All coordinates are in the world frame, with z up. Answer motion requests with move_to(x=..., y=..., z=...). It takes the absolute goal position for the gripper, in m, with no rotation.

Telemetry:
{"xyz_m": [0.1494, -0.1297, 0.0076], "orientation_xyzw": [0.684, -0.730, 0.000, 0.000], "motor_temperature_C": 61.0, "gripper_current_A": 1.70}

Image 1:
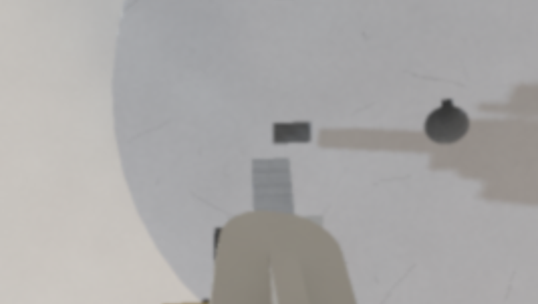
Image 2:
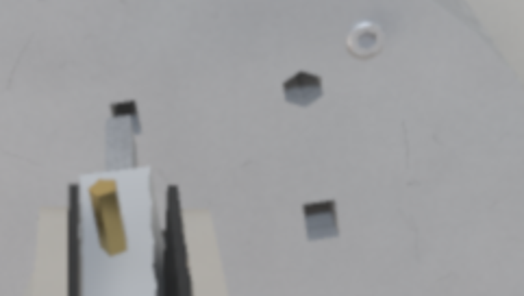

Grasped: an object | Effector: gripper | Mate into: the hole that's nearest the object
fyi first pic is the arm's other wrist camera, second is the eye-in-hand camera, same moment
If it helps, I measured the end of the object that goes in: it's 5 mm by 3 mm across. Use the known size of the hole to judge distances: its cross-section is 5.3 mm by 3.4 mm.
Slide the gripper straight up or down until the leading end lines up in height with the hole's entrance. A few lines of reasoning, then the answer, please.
Now at [0.1494, -0.1297, 0.0076]
Move by [0.0000, 0.0000, -0.0081]
x: 0.1494 + 0.0000 = 0.1494
y: -0.1297 + 0.0000 = -0.1297
z: 0.0076 - 0.0081 = -0.0005
Final answer: move_to(x=0.1494, y=-0.1297, z=-0.0005)
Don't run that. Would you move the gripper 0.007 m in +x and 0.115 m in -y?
move_to(x=0.1564, y=-0.2447, z=0.0076)
